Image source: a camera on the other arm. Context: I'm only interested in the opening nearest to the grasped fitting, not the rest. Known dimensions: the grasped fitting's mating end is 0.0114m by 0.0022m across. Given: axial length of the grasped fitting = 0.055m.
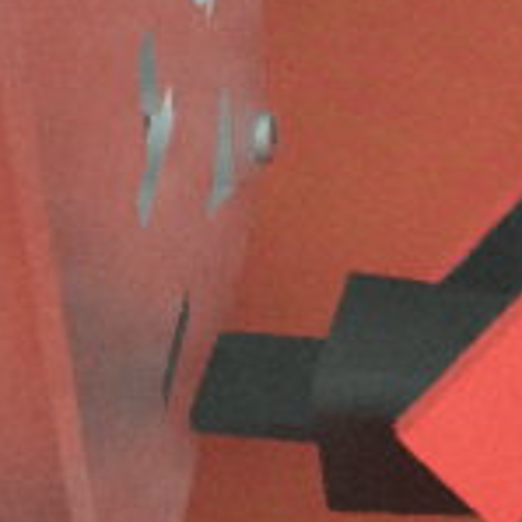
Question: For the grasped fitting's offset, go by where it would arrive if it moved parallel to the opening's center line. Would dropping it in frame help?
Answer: No

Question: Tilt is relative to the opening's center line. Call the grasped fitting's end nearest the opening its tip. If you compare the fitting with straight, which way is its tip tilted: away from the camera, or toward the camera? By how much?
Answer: Away from the camera, 7 degrees
